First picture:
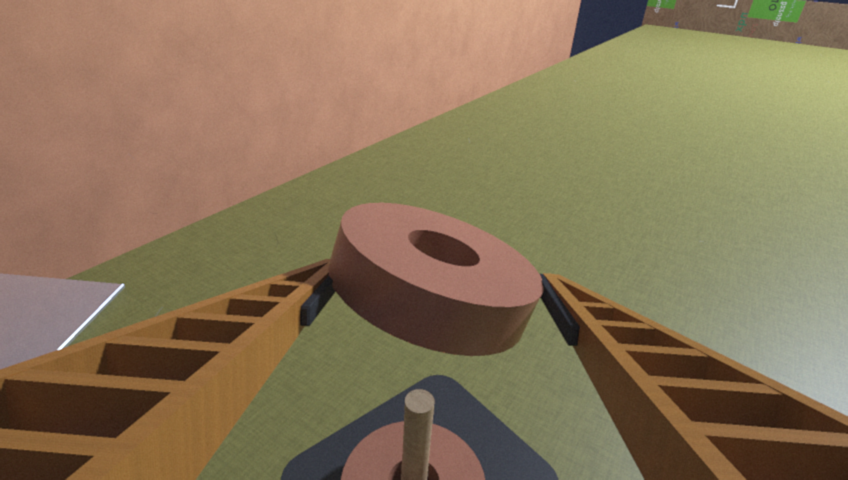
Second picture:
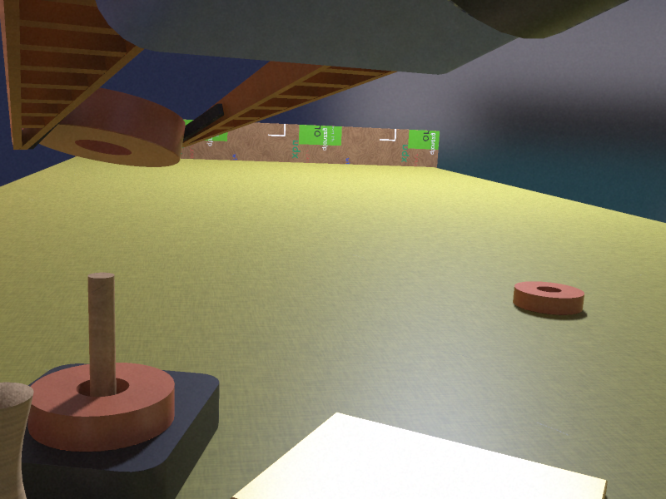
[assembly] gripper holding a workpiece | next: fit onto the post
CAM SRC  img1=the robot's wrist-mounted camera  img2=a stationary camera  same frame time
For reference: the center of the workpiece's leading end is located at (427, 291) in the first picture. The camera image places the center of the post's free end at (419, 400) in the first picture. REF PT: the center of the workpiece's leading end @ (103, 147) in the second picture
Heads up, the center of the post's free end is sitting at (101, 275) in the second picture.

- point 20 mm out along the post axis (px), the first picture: (423, 354)
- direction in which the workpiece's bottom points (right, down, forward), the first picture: [-0.31, 0.88, 0.35]
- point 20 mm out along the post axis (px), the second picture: (100, 221)
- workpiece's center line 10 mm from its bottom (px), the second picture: (108, 120)
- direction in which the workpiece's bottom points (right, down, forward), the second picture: [-0.12, 0.99, -0.11]
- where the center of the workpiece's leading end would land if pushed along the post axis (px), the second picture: (105, 277)
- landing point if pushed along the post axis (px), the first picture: (418, 411)

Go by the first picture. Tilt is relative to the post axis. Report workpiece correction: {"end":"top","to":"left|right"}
{"end":"top","to":"left"}

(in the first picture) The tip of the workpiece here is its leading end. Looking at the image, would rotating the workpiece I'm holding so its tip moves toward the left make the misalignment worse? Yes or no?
Yes

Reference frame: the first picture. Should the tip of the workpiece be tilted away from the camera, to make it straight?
Yes

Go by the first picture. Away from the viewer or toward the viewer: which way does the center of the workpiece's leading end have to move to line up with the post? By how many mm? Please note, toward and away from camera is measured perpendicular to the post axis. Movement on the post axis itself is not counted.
away, 4 mm

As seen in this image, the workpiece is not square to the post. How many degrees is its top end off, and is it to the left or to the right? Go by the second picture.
9 degrees, to the right

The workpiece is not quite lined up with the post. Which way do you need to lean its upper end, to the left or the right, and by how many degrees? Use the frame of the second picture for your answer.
To the left, 9°
